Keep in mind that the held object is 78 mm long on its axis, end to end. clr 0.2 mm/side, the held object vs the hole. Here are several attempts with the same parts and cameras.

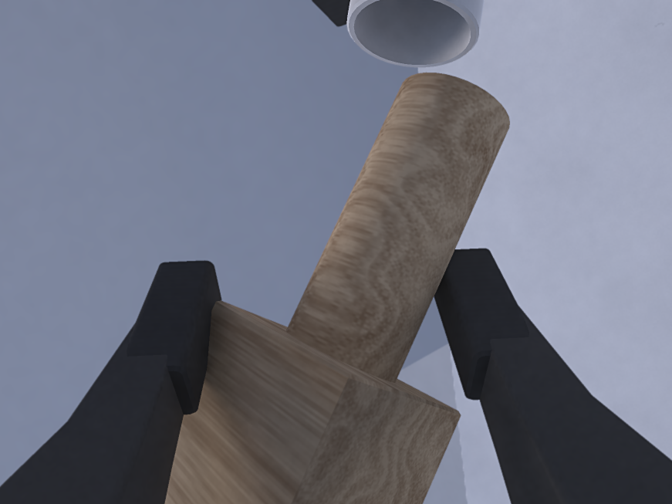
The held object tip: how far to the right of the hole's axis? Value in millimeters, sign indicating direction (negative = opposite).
9
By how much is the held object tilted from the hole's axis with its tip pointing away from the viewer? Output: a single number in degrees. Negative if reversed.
3
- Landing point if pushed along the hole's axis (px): (463, 41)
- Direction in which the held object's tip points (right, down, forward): [0.42, -0.90, 0.08]

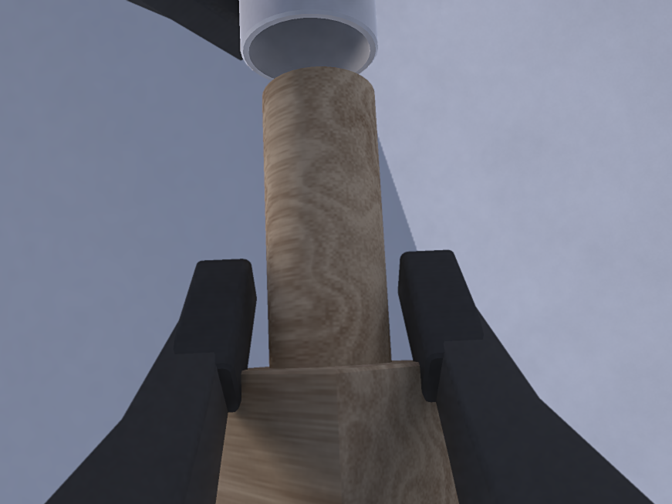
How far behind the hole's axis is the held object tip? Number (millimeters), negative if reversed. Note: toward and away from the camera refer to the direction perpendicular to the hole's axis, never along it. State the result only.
5
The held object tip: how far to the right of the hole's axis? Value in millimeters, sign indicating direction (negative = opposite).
1
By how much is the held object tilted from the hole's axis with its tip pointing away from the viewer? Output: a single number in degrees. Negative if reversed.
4
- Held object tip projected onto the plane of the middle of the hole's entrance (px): (317, 69)
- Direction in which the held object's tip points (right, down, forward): [-0.05, -0.99, 0.15]

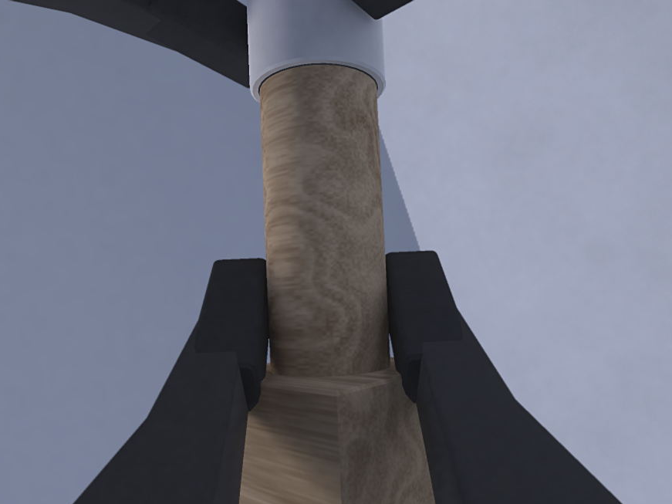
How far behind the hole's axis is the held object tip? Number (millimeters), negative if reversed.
0
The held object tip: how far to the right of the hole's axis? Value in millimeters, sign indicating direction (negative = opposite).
0
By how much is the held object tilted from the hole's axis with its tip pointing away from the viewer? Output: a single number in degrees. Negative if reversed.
0
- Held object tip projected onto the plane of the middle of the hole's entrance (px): (318, 92)
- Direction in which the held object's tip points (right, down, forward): [-0.05, -1.00, 0.05]

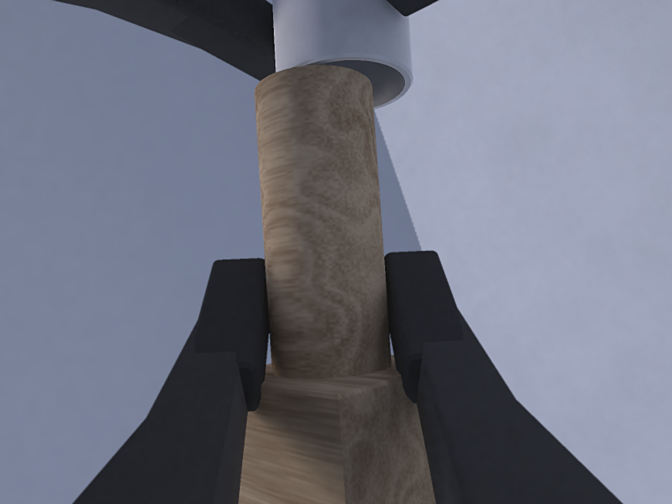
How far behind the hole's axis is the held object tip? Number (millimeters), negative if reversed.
0
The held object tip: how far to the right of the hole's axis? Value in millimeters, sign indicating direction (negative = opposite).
-5
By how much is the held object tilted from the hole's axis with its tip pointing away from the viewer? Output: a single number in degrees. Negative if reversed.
-1
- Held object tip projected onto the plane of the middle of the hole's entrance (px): (313, 90)
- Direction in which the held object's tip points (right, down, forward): [-0.07, -1.00, 0.03]

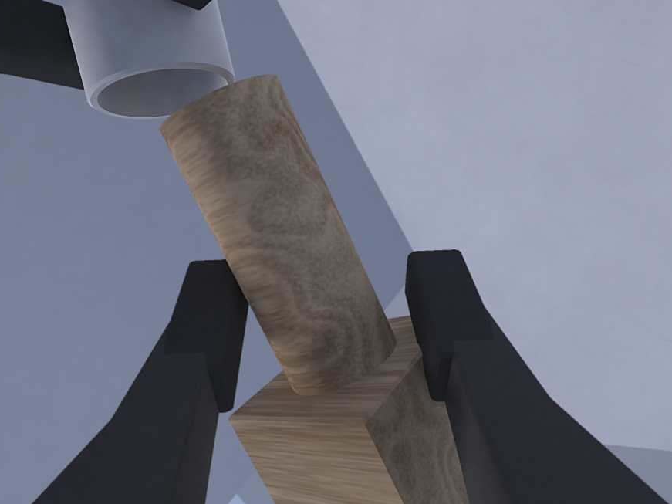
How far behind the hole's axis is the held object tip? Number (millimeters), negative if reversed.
-5
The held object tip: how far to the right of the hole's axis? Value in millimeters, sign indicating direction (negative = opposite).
8
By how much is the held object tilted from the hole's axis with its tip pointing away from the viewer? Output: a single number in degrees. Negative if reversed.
-5
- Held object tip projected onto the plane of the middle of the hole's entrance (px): (212, 75)
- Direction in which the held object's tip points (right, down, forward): [-0.42, -0.89, -0.20]

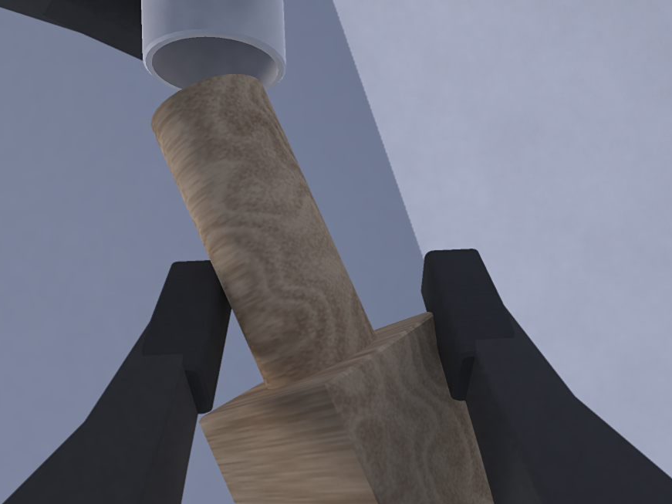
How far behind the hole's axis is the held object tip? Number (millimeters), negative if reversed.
2
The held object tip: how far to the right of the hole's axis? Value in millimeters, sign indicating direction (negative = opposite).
-1
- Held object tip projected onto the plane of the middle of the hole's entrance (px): (207, 73)
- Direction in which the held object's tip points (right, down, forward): [-0.41, -0.91, 0.02]

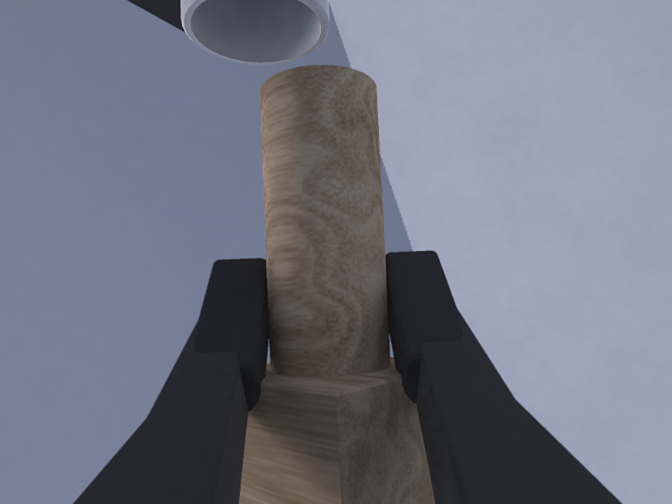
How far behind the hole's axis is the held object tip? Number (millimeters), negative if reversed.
5
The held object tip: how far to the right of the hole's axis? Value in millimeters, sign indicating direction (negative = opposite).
10
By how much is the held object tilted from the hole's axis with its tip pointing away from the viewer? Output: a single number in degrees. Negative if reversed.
0
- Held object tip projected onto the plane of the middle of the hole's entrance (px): (316, 48)
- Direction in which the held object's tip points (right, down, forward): [-0.05, -1.00, 0.05]

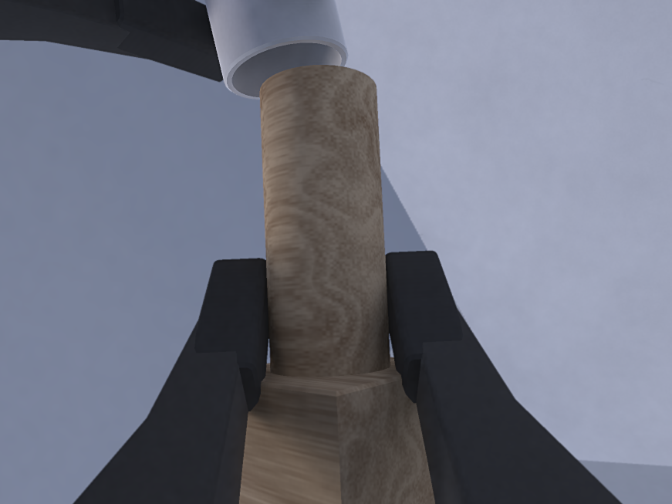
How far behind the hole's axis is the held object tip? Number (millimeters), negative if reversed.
-6
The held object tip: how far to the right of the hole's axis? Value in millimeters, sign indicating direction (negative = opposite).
5
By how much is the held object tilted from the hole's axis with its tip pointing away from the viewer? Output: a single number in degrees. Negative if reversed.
3
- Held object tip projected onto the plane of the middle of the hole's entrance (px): (308, 52)
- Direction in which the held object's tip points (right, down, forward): [-0.05, -1.00, 0.05]
